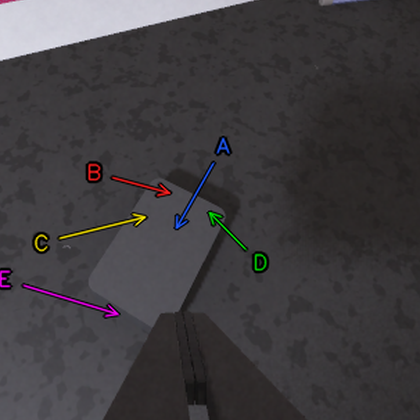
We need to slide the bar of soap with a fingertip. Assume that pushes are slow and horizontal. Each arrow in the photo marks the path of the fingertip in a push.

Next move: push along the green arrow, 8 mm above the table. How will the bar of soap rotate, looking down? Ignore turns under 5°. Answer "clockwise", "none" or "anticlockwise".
anticlockwise
